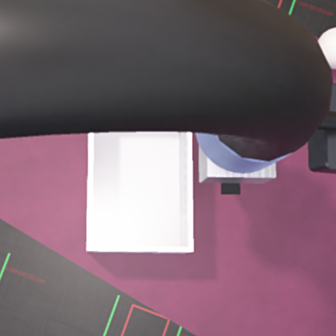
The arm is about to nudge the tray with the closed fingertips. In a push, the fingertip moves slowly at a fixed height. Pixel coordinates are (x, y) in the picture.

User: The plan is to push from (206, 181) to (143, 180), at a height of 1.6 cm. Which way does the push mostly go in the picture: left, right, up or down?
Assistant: left

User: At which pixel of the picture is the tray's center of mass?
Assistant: (137, 179)

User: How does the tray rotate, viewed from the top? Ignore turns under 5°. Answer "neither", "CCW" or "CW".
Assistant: neither
